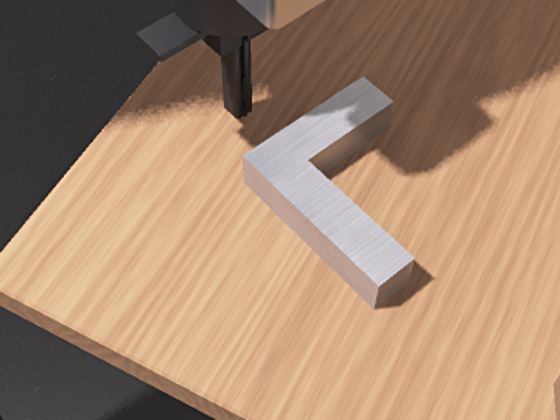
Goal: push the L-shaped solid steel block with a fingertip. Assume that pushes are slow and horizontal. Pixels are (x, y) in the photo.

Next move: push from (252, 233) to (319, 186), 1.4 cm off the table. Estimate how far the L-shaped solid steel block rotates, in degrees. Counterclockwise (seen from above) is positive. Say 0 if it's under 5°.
0
